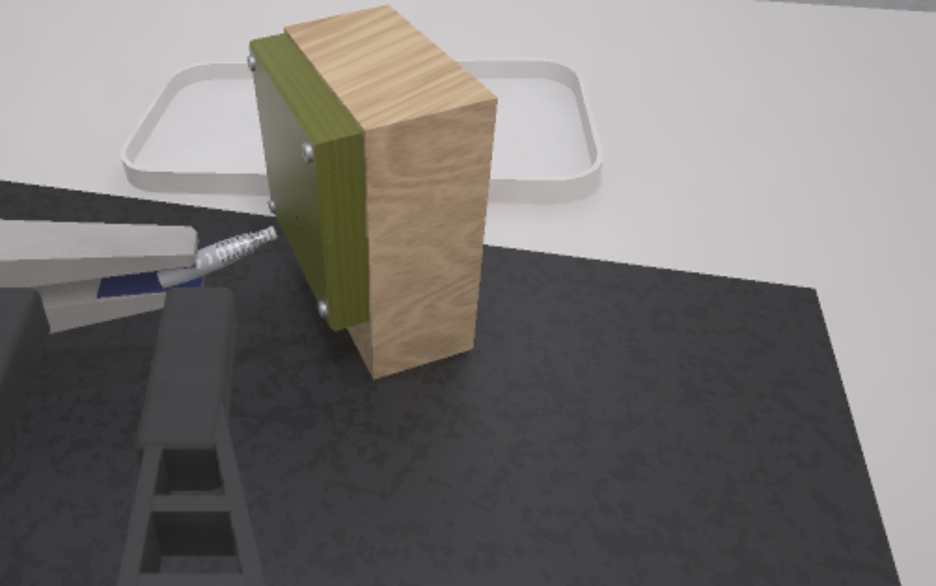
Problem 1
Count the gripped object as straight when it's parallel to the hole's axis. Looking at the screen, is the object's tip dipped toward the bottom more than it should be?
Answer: No
